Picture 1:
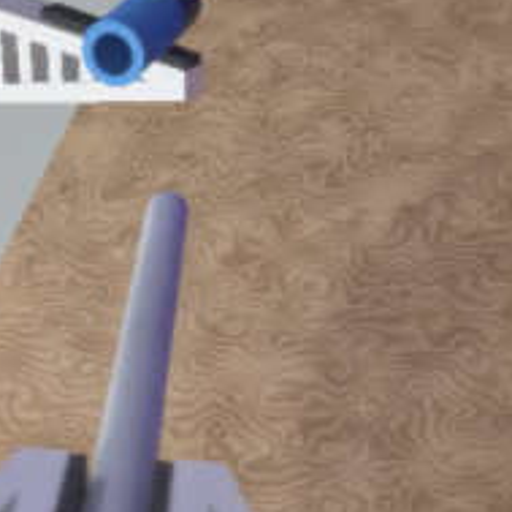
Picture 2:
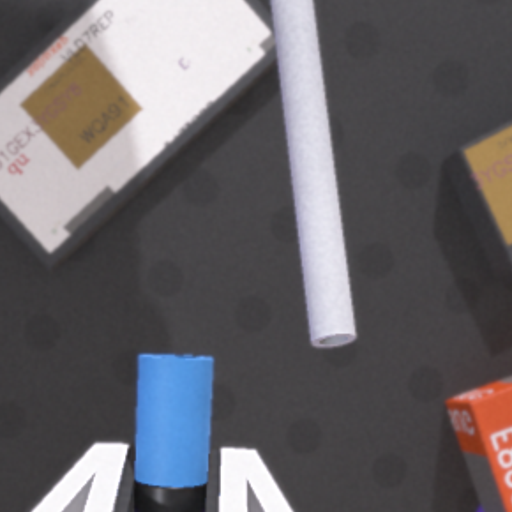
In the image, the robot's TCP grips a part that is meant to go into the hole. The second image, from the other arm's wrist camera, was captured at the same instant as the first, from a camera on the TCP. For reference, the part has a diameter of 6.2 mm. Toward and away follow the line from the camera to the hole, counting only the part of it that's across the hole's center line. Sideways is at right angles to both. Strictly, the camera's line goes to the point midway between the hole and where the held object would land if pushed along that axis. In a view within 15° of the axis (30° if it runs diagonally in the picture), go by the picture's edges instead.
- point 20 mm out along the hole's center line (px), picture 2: (182, 197)
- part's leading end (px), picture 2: (333, 340)
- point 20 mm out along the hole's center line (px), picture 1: (51, 109)

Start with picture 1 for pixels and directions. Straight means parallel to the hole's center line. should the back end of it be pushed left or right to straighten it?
left
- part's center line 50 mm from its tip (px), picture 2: (294, 24)

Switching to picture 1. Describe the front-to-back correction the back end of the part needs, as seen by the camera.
Leaning away from the camera
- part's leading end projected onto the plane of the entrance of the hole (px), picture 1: (174, 202)
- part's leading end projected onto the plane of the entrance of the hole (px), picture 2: (332, 360)

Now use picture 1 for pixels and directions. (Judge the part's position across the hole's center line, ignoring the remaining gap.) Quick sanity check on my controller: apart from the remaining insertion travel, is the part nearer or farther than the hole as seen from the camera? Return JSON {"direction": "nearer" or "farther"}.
{"direction": "farther"}

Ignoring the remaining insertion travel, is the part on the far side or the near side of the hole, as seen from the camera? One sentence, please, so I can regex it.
It is on the far side.
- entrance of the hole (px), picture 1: (112, 54)
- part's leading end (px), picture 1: (167, 210)
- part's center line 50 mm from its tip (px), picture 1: (141, 368)
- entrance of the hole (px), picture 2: (176, 356)

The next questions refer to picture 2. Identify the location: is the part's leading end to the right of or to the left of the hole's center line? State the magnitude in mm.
right, 21.1 mm

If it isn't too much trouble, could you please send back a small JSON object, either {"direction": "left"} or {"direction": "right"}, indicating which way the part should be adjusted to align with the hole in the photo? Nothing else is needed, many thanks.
{"direction": "left"}

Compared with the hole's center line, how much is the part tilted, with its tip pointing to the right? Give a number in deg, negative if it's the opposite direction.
9

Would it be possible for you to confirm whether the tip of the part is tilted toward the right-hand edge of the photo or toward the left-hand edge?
It is tilted toward the right-hand edge.
